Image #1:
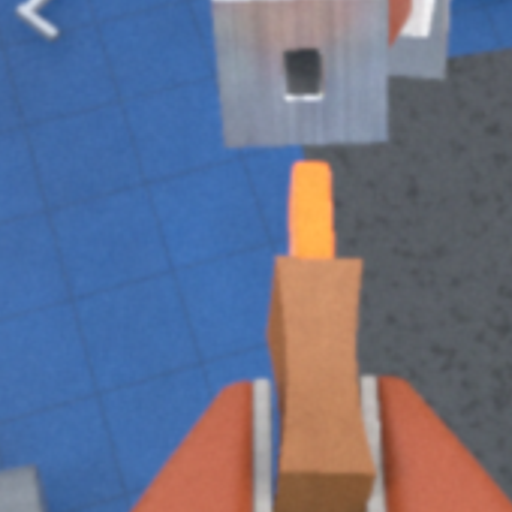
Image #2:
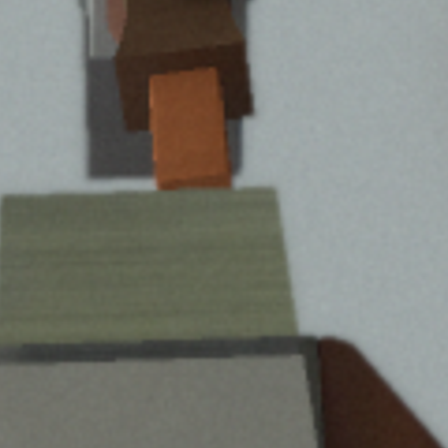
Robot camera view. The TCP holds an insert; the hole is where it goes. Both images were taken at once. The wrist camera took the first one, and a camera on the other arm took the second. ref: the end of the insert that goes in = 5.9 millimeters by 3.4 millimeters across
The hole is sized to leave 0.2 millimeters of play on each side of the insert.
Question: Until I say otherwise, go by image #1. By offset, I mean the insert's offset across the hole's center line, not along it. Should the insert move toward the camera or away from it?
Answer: toward
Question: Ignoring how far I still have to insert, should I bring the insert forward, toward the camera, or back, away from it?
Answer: I should bring it forward.
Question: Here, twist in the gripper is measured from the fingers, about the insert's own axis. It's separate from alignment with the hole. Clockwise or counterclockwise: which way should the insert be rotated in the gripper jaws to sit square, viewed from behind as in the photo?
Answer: Counterclockwise
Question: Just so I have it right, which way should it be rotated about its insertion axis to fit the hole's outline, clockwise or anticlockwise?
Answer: Anticlockwise
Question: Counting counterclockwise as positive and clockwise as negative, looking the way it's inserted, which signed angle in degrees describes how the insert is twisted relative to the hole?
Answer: -7.0°
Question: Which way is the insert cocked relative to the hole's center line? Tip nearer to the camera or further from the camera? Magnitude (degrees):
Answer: 0.0 degrees
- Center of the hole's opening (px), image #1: (302, 74)
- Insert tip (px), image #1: (308, 183)
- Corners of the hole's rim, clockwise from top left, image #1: (282, 50), (321, 49), (322, 97), (284, 98)
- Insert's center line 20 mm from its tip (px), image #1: (314, 347)
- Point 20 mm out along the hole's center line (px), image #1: (308, 221)
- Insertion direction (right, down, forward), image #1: [-0.04, -0.71, 0.70]
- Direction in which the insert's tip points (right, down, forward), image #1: [-0.04, -0.71, 0.70]
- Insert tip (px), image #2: (195, 194)
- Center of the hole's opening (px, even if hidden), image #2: (139, 283)
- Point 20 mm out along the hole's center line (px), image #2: (131, 122)
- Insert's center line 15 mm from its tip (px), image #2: (185, 84)
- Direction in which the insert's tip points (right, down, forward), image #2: [0.04, 0.55, -0.83]
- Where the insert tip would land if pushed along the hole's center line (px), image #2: (204, 283)
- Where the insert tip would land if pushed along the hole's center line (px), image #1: (306, 109)
